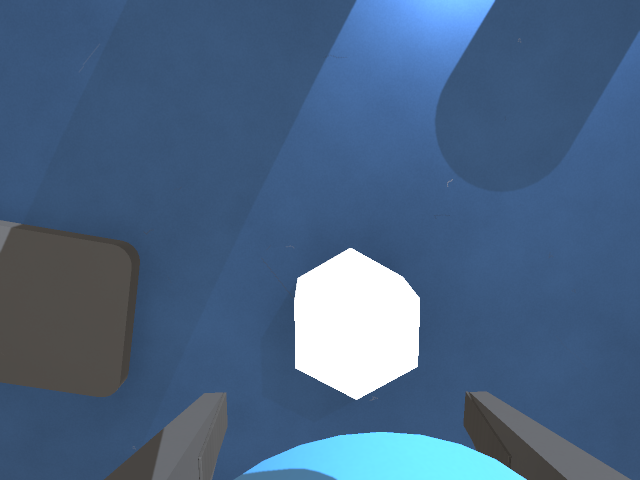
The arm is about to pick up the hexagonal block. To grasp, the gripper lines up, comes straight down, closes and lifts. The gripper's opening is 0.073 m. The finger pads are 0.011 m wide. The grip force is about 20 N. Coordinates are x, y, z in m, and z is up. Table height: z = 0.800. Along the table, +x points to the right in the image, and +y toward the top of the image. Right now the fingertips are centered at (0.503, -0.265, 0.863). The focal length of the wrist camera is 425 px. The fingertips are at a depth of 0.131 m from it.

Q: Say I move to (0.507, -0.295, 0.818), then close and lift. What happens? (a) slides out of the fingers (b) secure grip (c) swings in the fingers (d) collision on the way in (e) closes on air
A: e
